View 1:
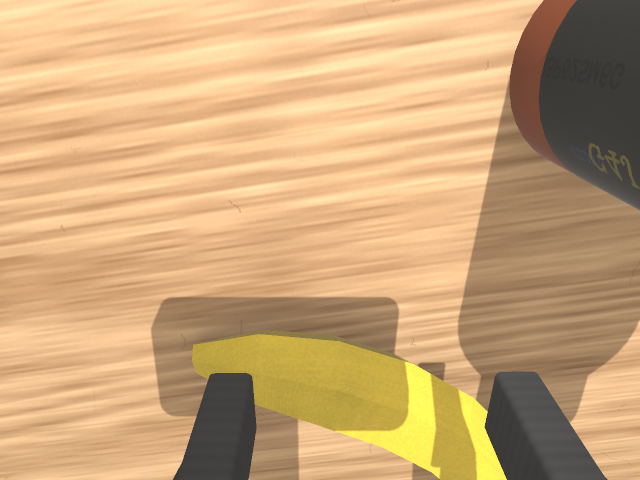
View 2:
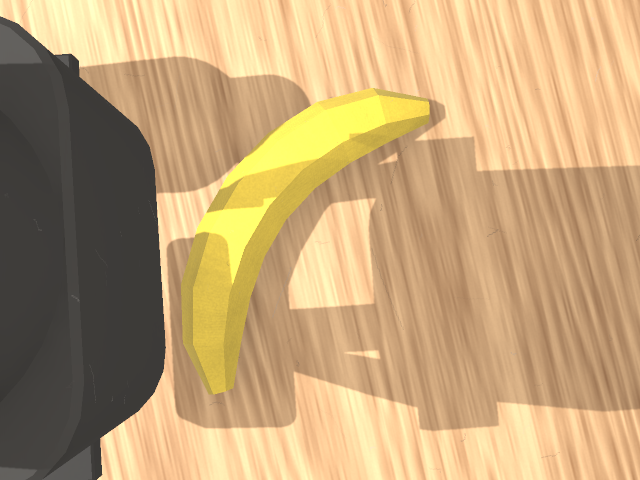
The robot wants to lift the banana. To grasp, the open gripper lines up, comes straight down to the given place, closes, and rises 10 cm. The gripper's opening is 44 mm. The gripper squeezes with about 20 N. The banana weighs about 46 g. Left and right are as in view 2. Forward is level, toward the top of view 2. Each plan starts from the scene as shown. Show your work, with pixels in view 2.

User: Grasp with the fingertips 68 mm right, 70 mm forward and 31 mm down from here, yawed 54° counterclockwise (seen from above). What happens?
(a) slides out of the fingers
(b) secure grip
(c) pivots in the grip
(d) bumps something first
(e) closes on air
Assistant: Open fingertips: (288, 51) and (391, 113)
Their height above the table: 11 mm
Way in: a finger hits the banana at (387, 122).
Answer: d

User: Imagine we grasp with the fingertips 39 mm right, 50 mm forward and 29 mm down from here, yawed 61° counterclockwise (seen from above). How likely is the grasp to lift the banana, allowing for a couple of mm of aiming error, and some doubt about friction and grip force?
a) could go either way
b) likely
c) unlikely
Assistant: Open fingertips: (205, 110) and (315, 160)
Their height above the table: 13 mm
Way in: a finger hits the banana at (315, 161).
Answer: c
